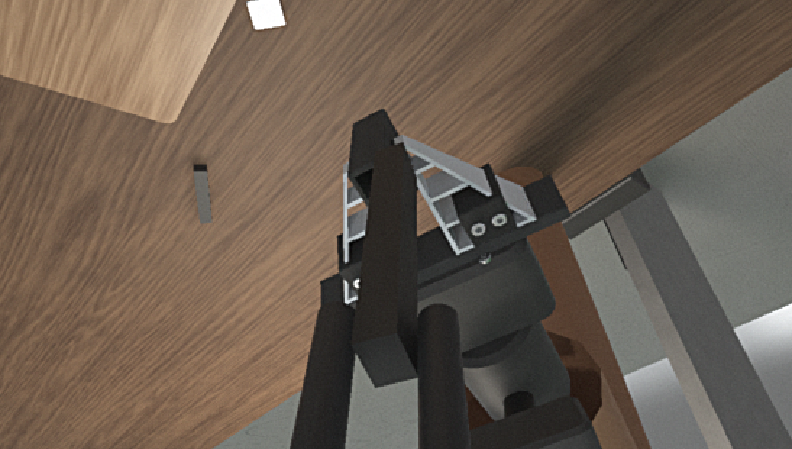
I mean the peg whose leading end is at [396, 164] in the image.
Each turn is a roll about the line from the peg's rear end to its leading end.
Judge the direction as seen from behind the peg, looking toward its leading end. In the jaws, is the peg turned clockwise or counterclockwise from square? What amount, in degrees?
20.7° counterclockwise
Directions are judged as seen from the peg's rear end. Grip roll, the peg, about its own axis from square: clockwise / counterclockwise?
counterclockwise
